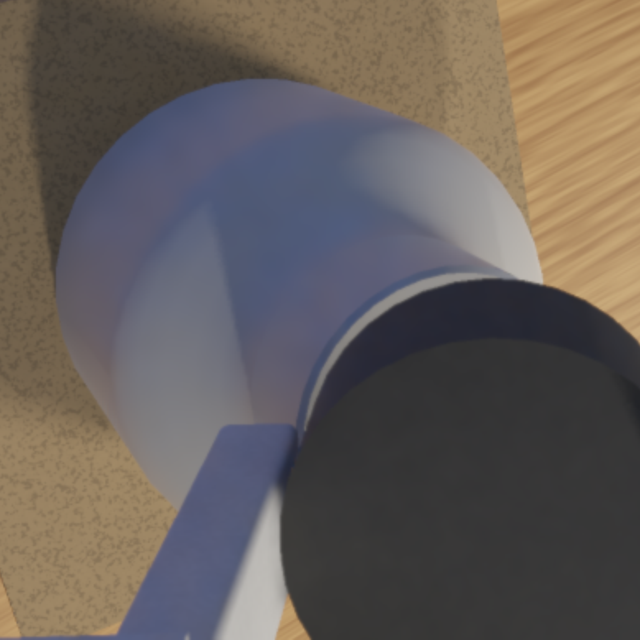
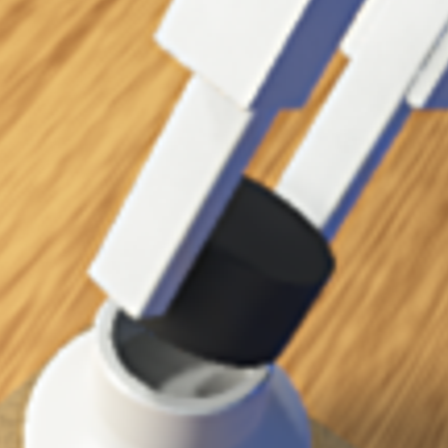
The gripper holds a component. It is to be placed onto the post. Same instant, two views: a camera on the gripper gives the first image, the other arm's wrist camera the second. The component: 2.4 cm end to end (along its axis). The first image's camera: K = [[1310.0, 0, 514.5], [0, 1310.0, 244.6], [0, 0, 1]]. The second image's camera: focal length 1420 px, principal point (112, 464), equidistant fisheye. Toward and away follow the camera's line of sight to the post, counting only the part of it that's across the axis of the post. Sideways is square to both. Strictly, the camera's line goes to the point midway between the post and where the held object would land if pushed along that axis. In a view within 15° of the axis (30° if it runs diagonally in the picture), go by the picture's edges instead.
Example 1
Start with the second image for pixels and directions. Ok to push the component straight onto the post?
No. Swing the component's back end 18 degrees left and 21 degrees towards the camera, pivoting on its leading end. Then guide it straight on.
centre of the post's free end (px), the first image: (448, 420)
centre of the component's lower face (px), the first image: (493, 456)
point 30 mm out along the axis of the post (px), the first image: (563, 509)
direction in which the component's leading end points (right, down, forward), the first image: [-0.02, -0.25, 0.97]
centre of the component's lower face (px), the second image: (192, 300)
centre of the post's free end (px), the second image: (186, 337)
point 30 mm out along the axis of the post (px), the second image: (201, 250)
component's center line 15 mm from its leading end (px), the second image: (223, 247)
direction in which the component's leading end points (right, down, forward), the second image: [-0.42, 0.71, 0.56]
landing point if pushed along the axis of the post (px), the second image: (186, 337)
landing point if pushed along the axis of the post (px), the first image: (447, 420)

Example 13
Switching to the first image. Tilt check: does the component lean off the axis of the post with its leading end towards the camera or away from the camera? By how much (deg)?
away, 21 degrees

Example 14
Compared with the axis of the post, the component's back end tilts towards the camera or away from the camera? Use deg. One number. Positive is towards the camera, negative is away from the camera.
21
